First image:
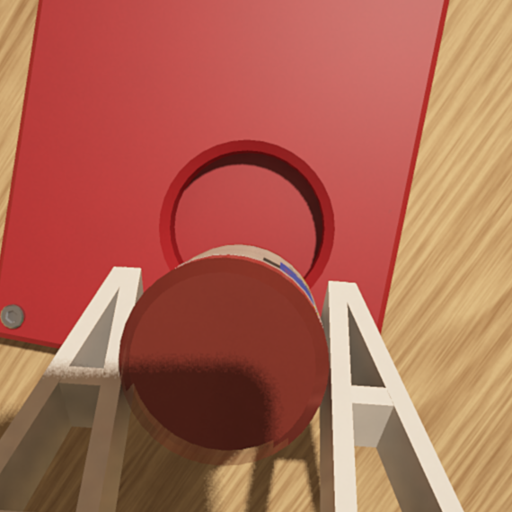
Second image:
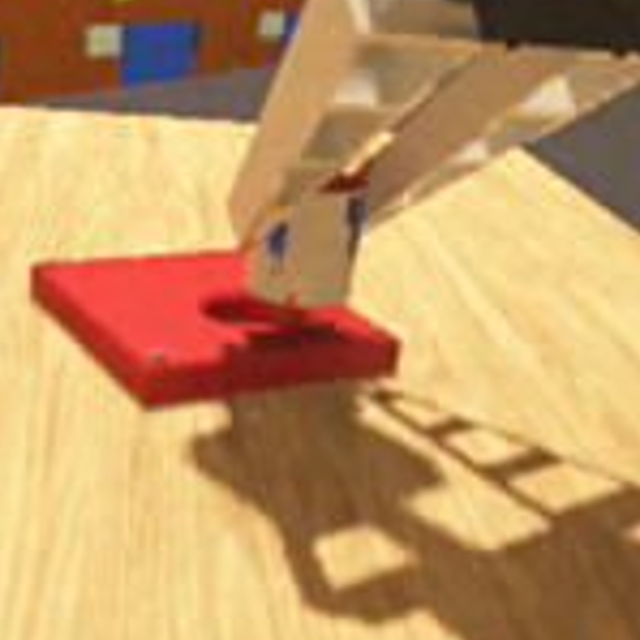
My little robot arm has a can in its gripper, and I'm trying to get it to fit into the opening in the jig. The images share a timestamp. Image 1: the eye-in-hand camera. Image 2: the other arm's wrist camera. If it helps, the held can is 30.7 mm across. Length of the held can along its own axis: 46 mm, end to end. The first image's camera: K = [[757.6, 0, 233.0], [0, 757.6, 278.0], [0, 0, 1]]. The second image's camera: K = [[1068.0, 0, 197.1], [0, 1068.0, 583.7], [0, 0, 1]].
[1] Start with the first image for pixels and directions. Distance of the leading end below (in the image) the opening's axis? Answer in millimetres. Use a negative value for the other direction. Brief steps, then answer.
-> Leading end at (239, 318), opening at (246, 228)
Gap along the axis ≈ 5.2 mm
Pushed straight in, it lands at (241, 315)
Its miss has a component of 86.5 px down in the image
Scale that way ≈ 4.77 px/mm
Offset = 86.5 / 4.77 = 18.1 mm
Final answer: 18.1
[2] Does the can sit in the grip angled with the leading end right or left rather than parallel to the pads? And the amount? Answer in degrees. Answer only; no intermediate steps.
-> Right, 3°
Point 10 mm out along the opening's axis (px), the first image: (243, 230)
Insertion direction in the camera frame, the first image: [0.06, -0.09, 0.99]
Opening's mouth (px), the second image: (255, 309)
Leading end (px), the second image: (294, 311)
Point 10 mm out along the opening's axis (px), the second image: (259, 276)
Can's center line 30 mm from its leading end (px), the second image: (308, 205)
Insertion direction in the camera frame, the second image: [-0.07, 0.83, 0.55]
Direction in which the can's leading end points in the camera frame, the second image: [-0.07, 0.83, 0.55]
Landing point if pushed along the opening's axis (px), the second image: (292, 328)
